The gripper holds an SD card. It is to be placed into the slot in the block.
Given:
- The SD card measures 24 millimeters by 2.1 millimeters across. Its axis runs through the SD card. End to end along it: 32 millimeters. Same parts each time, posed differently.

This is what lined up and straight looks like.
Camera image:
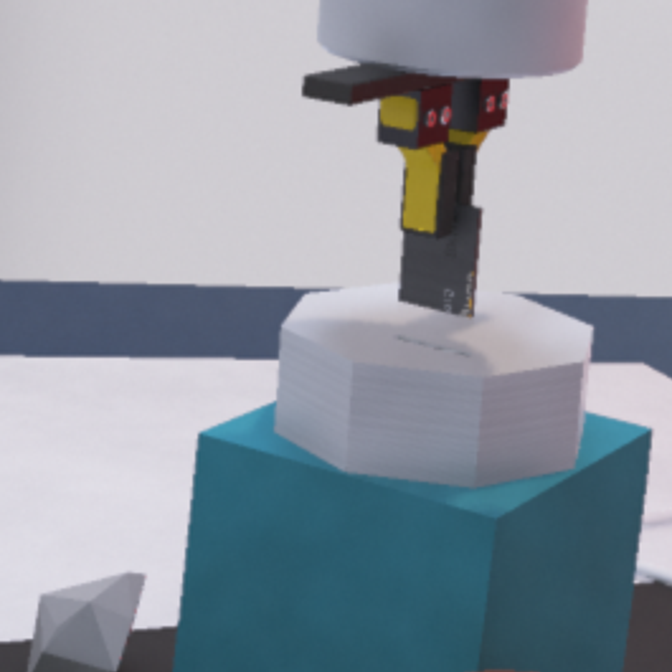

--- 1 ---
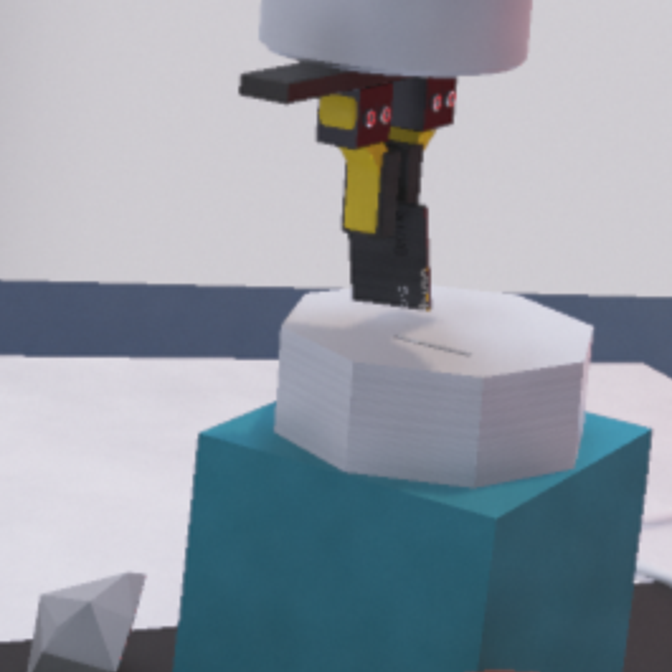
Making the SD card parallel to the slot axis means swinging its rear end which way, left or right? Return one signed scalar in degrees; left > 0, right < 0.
-6
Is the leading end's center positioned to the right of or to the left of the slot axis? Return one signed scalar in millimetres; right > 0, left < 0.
-12.5
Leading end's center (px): [391, 305]

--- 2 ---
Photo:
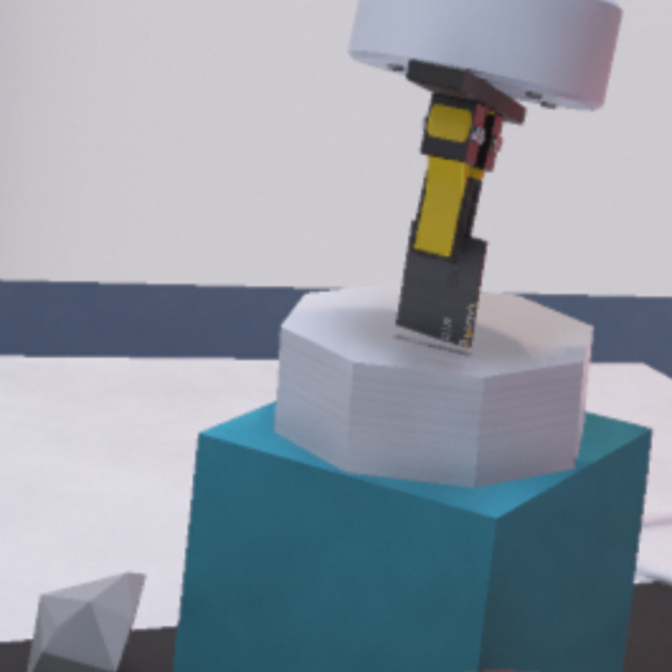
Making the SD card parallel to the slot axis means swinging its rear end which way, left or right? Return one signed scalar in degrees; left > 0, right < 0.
+4
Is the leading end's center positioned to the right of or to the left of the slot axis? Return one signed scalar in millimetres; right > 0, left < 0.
-0.1
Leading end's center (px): [433, 336]

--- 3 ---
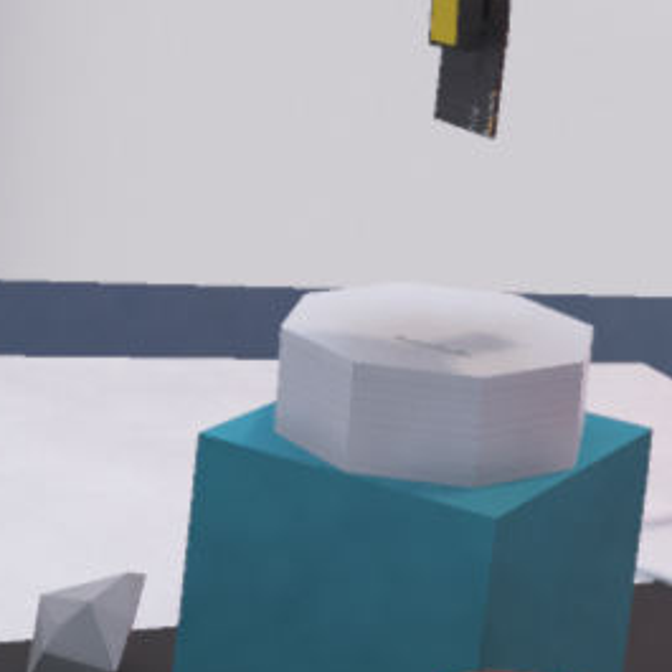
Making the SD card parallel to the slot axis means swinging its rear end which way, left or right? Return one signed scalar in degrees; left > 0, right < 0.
+2
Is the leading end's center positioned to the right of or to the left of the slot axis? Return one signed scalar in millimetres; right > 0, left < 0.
+4.0
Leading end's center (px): [464, 128]

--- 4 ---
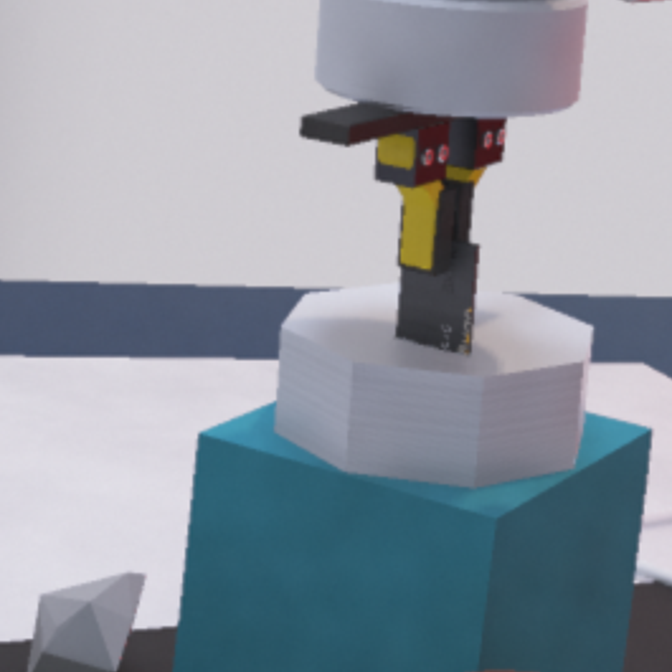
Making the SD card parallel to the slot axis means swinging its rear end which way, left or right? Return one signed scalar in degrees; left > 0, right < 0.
0
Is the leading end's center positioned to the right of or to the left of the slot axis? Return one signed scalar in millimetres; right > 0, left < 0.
+0.1
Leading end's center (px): [432, 345]

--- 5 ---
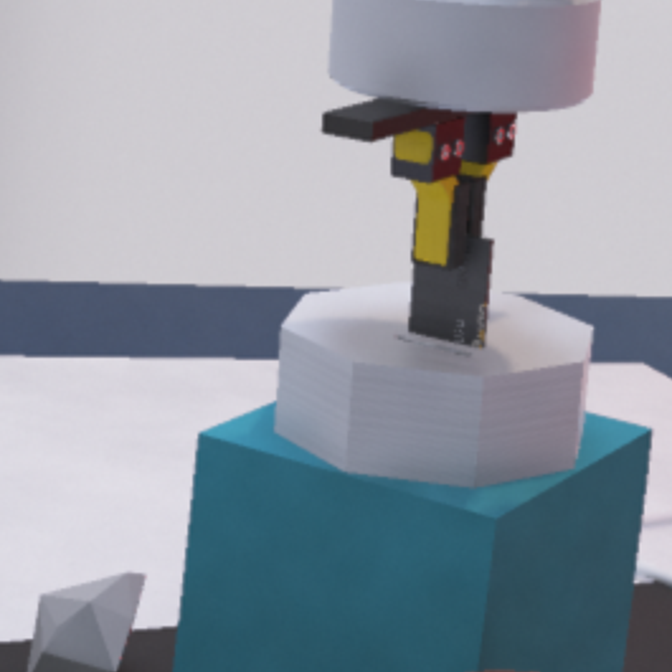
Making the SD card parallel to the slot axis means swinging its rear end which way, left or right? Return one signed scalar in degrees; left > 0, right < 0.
0
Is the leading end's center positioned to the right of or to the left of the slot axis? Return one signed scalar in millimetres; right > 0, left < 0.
+3.7
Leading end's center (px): [446, 340]

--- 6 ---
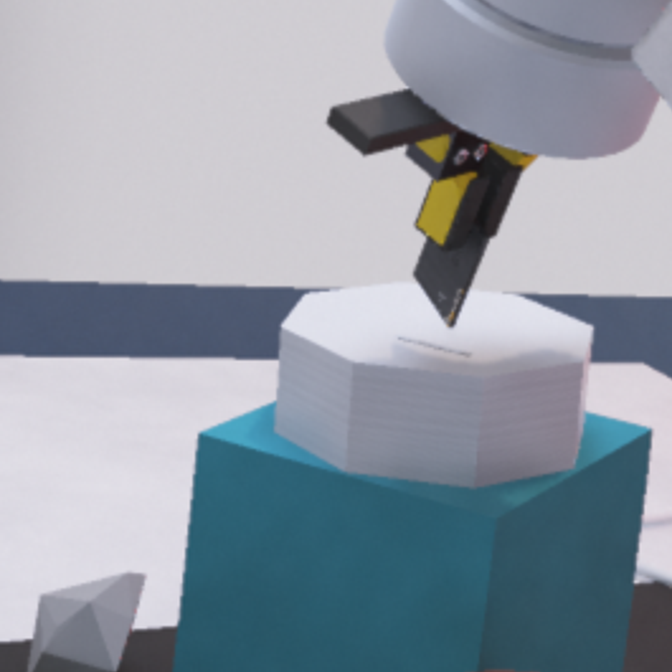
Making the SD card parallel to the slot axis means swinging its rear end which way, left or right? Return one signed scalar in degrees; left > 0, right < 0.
+14
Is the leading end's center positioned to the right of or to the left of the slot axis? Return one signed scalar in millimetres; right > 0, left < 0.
-1.0
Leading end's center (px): [432, 301]

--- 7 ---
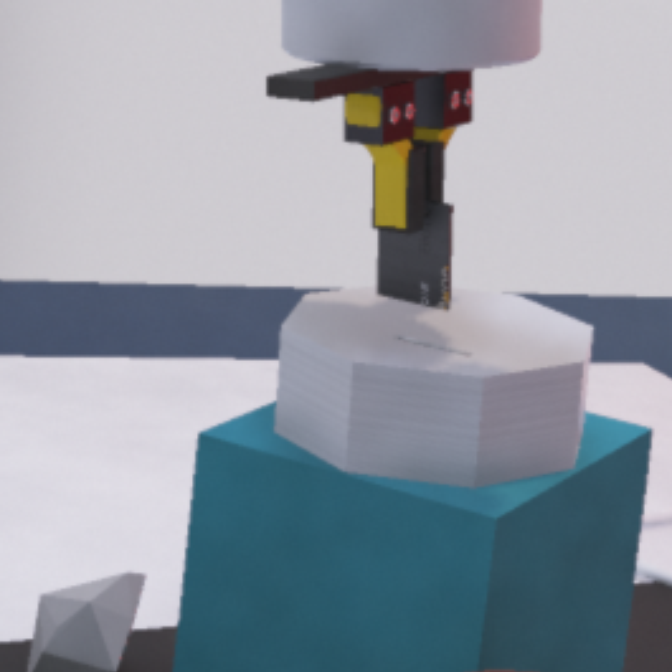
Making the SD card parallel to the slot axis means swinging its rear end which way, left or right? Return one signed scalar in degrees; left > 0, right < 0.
-3
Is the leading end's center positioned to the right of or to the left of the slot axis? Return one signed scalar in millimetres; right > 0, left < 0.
-6.6
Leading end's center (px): [413, 302]
